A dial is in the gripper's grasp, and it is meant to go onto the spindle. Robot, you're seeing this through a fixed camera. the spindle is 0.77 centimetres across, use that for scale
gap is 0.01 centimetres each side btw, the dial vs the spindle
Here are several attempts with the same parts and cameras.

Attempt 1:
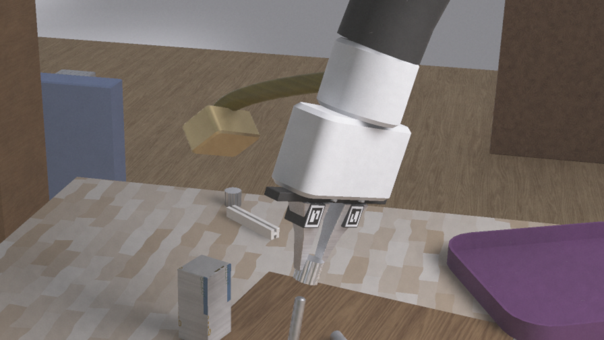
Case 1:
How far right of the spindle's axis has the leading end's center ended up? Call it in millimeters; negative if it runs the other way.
1.1

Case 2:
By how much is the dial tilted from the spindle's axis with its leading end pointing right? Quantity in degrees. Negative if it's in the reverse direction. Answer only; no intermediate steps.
-8

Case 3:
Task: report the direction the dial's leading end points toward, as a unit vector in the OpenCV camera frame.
[-0.30, 0.94, 0.16]

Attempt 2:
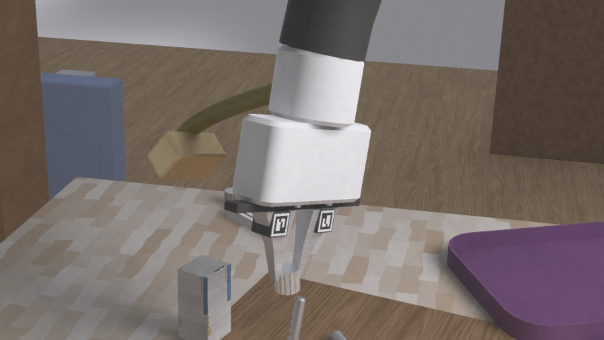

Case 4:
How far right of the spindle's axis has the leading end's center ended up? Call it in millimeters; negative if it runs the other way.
-9.9

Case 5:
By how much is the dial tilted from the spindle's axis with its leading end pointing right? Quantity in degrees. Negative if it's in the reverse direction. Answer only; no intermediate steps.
10

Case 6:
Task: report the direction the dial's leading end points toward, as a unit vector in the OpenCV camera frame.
[0.03, 0.94, 0.33]

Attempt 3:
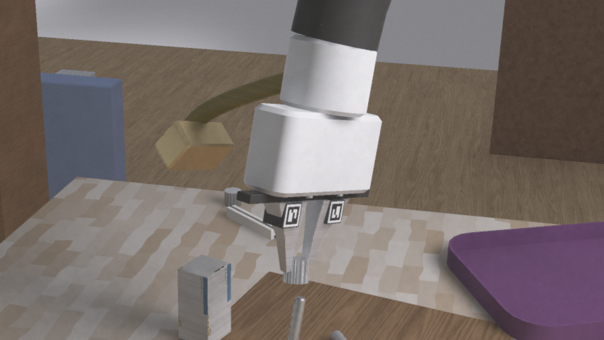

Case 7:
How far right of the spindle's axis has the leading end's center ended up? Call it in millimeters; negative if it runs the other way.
-5.1

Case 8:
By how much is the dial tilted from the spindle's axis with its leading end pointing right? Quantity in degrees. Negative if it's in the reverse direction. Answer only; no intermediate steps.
6

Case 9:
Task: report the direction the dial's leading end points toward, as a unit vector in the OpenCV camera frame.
[-0.06, 1.00, 0.08]

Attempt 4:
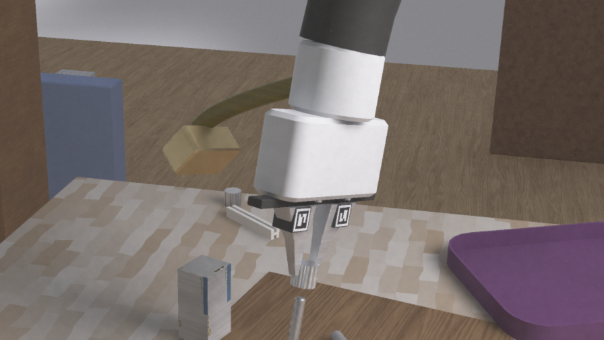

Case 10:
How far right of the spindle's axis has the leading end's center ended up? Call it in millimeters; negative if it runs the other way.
0.0

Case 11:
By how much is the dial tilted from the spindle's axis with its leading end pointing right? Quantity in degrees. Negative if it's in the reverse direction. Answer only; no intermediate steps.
0

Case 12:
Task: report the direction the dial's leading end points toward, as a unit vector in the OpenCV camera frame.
[-0.17, 0.98, 0.14]

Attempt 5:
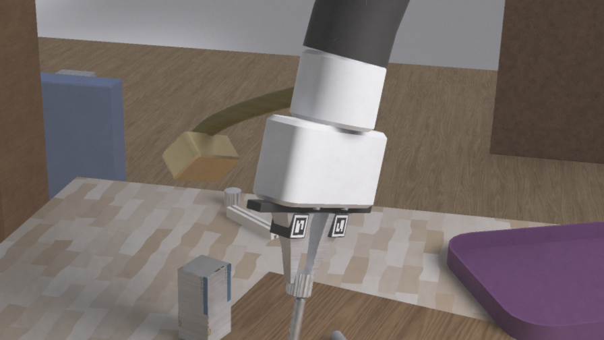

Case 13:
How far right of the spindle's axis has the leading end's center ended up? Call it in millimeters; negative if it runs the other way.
-2.1

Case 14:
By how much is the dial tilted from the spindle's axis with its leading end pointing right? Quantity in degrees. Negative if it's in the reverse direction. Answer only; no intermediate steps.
0

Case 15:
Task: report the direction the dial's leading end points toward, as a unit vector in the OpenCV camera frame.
[-0.17, 0.98, 0.14]

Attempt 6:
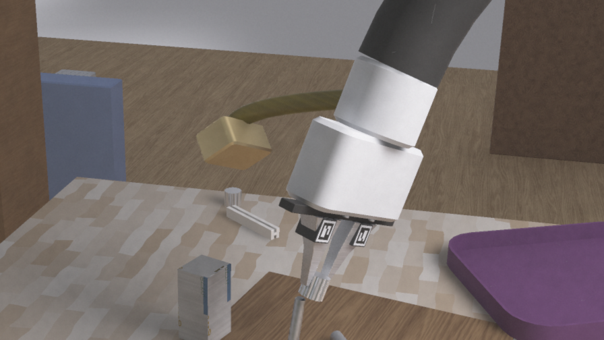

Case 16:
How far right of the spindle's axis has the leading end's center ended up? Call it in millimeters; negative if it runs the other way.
6.5

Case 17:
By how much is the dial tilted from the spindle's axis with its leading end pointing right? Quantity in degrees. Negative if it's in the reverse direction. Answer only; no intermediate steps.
-11

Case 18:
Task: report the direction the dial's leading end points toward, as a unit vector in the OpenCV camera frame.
[-0.36, 0.93, 0.11]

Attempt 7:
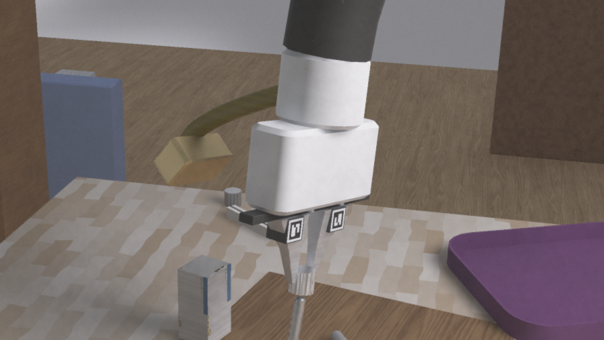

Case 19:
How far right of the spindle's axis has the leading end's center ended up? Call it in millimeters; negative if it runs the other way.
-0.6

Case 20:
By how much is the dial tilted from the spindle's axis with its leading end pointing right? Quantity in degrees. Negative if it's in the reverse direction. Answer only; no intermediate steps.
3

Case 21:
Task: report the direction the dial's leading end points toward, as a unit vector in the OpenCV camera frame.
[-0.11, 0.97, 0.21]

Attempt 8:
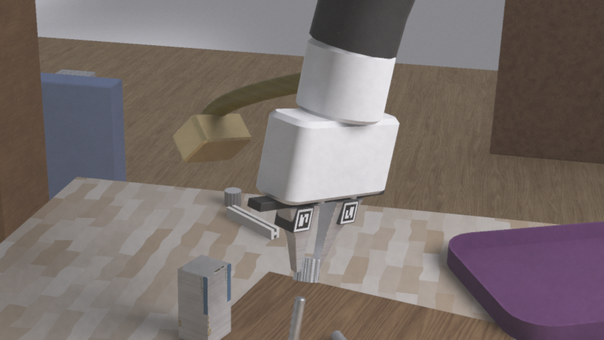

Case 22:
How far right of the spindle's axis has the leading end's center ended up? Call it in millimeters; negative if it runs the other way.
1.4

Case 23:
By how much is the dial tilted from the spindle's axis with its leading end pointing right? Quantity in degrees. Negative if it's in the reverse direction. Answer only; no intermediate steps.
3

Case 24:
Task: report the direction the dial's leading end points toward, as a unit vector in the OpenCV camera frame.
[-0.12, 0.99, -0.02]
